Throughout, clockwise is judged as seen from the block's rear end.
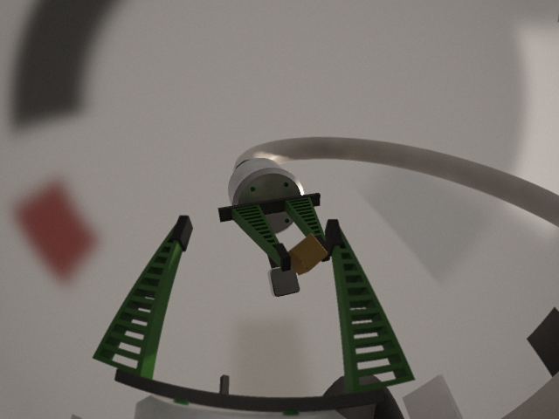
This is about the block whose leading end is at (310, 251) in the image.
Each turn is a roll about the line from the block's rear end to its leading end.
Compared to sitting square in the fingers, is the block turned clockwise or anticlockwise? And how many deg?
clockwise, 25°
